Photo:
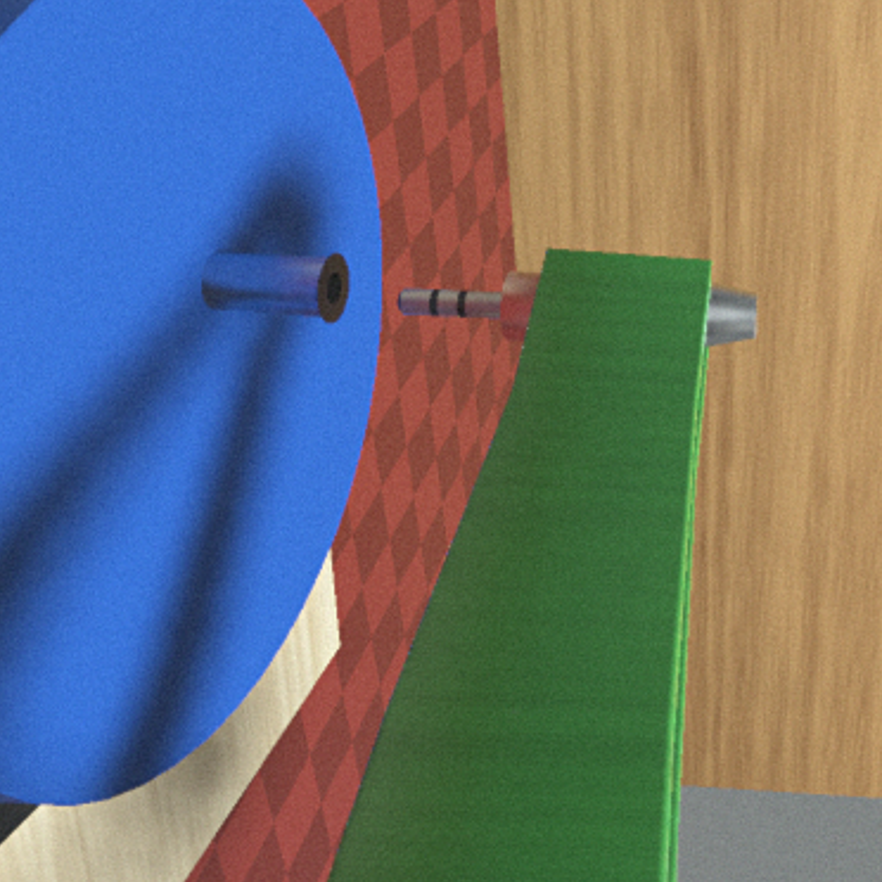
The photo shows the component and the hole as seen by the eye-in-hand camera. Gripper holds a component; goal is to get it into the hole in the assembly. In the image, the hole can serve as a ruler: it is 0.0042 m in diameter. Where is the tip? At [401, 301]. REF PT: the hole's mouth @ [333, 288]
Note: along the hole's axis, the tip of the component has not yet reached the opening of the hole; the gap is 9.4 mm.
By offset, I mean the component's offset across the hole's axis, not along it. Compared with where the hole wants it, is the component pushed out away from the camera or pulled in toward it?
Pulled in

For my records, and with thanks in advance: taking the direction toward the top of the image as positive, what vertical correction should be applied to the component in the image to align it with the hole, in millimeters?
+1.1 mm

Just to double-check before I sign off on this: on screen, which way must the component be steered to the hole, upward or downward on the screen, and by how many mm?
Upward, 1.1 mm
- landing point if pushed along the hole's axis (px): [328, 296]

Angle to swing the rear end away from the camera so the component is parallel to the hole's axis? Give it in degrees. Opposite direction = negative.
-1.1

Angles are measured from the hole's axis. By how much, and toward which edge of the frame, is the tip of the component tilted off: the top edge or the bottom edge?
1.8° toward the bottom edge

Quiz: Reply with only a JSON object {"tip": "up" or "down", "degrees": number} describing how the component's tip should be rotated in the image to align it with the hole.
{"tip": "up", "degrees": 1.8}
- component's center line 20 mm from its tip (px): [556, 307]
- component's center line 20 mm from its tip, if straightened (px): [555, 312]
